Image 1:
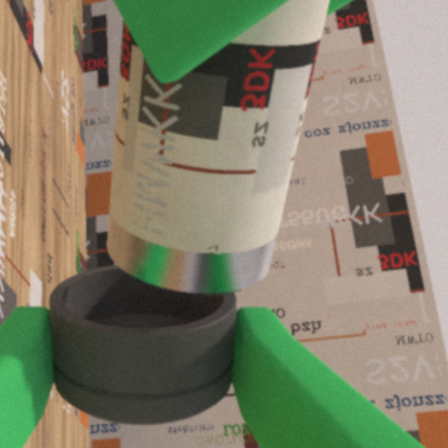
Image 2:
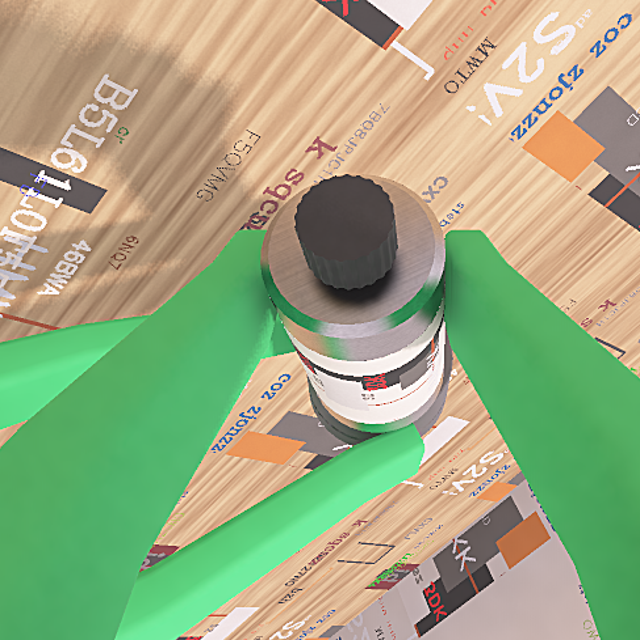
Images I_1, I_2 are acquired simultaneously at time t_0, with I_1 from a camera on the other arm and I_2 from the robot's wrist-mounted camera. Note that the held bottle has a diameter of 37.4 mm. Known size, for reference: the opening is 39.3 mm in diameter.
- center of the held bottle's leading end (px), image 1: (187, 259)
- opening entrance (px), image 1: (143, 294)
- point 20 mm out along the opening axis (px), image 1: (143, 214)
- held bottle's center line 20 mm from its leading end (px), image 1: (199, 176)
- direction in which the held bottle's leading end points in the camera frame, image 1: [-0.10, 0.82, 0.56]
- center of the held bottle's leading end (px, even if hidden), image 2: (378, 369)
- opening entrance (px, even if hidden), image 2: (378, 352)
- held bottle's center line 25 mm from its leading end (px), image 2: (371, 338)
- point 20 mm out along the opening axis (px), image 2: (379, 319)
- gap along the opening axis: 1.10 cm
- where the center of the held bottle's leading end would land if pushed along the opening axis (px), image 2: (377, 386)
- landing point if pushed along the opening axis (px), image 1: (186, 303)
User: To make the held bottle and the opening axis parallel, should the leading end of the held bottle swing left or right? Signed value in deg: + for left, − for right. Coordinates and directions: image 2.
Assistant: 4.8
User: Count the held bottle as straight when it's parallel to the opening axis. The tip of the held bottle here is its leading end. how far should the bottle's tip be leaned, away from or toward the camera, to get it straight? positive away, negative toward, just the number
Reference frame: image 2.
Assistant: -8.6°
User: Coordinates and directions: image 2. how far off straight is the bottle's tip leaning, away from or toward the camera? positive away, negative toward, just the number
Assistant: +8.6°
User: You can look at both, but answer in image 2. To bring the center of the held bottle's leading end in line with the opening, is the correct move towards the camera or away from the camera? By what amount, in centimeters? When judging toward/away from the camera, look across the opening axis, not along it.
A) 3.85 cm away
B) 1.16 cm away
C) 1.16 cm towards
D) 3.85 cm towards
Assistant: B
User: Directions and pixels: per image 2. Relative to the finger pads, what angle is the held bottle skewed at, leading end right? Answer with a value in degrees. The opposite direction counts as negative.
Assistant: 5.2
